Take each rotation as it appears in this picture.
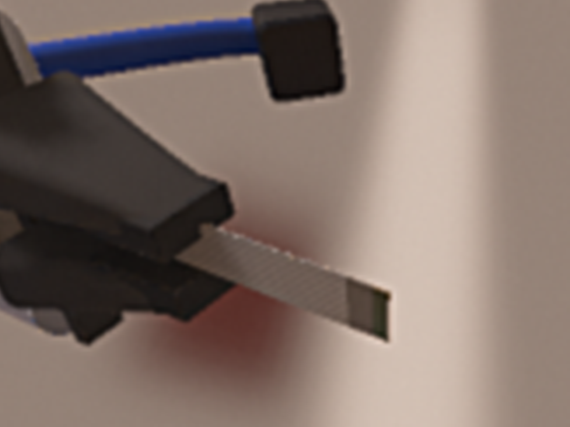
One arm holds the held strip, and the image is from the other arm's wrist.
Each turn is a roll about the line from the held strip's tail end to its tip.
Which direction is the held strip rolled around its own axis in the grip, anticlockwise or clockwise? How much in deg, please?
clockwise, 12.6°
